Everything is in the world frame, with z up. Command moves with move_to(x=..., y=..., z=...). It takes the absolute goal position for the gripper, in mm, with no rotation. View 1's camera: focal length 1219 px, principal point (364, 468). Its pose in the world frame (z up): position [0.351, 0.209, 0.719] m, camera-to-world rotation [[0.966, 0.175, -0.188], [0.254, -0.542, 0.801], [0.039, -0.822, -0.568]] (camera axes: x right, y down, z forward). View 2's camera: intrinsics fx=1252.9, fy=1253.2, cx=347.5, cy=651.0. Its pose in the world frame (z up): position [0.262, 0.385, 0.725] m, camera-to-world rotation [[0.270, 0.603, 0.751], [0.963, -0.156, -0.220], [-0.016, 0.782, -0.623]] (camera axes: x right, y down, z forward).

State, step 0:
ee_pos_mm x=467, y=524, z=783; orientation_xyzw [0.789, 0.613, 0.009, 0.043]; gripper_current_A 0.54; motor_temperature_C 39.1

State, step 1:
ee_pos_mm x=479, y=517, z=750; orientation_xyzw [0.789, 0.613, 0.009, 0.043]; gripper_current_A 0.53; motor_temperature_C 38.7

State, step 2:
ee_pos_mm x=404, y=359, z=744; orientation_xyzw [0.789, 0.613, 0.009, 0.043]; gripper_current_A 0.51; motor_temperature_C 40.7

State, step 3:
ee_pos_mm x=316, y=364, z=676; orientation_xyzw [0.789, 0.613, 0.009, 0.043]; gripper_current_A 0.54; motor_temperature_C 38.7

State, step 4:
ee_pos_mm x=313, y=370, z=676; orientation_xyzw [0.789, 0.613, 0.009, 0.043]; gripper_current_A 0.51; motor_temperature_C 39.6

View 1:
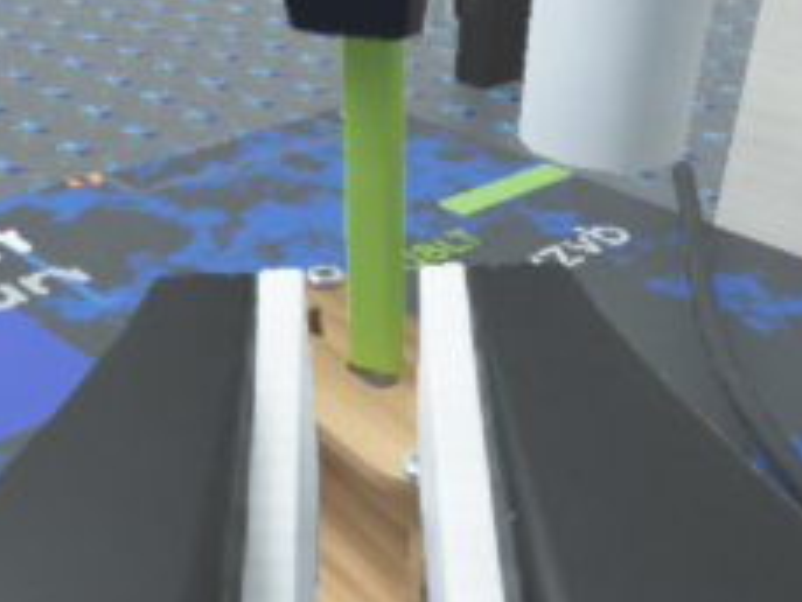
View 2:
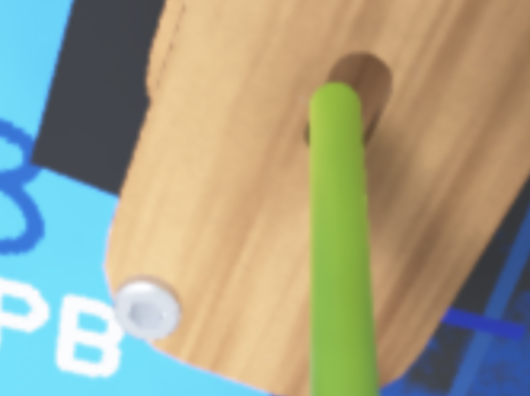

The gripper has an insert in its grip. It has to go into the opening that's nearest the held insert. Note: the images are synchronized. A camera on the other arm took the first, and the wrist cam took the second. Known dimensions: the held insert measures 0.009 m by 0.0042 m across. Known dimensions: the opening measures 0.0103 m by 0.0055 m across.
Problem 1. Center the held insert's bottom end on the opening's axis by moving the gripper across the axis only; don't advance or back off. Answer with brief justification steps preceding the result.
Now at x=313, y=370, z=676
Move by x=-1, y=1, z=0
x: 313 - 1 = 312
y: 370 + 1 = 371
z: 676 + 0 = 676
Final answer: move_to(x=312, y=371, z=676)
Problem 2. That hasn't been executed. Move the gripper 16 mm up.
move_to(x=313, y=370, z=692)
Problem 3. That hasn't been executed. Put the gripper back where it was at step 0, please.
move_to(x=467, y=524, z=783)
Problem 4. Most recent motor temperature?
39.6 C
